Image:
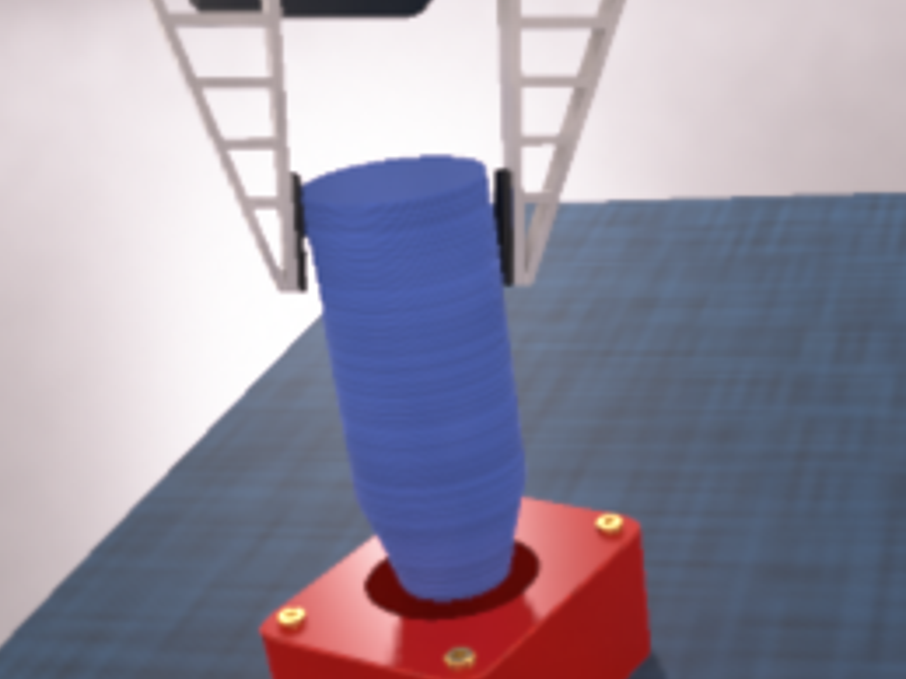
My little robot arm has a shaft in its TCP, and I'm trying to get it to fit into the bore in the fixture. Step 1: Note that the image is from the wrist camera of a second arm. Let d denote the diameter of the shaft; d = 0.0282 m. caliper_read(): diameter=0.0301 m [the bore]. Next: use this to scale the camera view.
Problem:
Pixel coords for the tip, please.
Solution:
(455, 574)
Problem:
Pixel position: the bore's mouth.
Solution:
(452, 574)
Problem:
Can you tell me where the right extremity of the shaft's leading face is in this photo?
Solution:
(508, 566)
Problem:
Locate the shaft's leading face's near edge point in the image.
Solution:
(459, 598)
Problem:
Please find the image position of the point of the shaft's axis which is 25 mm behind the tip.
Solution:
(433, 436)
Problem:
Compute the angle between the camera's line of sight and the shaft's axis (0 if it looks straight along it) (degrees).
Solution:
63.9
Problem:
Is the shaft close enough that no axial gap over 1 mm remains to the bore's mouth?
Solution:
Yes
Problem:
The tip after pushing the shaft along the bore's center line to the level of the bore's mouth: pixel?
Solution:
(455, 577)
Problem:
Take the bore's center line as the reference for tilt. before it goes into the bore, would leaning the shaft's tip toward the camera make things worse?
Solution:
yes
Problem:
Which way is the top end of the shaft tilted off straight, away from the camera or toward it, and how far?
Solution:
Away from the camera, 2.2 degrees
